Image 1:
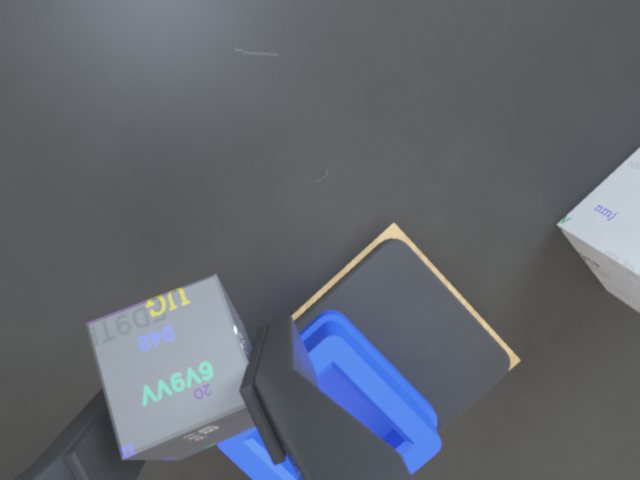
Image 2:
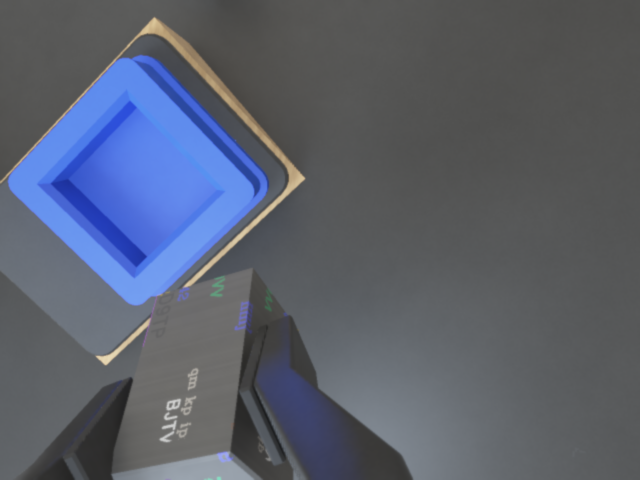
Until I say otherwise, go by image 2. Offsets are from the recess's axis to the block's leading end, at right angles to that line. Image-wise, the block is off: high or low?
Low
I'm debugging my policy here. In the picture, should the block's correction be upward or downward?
Upward
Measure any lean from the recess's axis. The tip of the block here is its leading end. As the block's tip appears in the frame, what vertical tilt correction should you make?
Tip tilted down
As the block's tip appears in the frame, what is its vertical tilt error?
Tip tilted up
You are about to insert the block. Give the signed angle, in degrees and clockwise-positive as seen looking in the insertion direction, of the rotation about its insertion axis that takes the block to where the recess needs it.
-21°
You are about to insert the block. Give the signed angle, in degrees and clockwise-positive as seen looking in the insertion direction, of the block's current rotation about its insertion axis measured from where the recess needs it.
+21°
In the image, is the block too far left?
No
